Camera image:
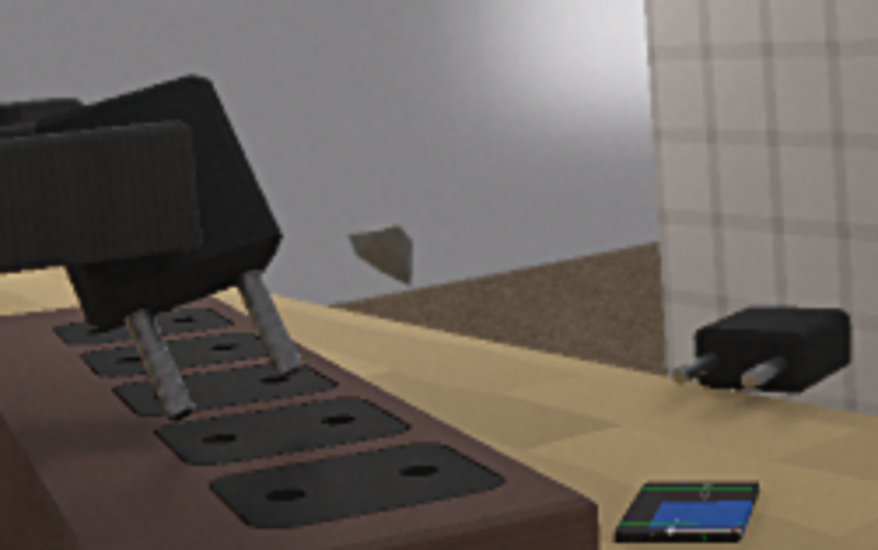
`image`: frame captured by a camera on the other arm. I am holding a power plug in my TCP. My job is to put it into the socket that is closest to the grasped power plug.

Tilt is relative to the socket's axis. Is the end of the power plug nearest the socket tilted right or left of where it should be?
right
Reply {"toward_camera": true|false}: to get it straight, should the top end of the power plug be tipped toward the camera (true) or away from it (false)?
{"toward_camera": true}
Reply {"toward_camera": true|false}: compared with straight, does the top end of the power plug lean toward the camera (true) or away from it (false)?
{"toward_camera": false}
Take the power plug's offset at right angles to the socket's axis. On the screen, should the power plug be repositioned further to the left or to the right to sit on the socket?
It should be repositioned further to the right.
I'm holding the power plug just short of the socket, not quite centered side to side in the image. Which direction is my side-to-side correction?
Rightward.
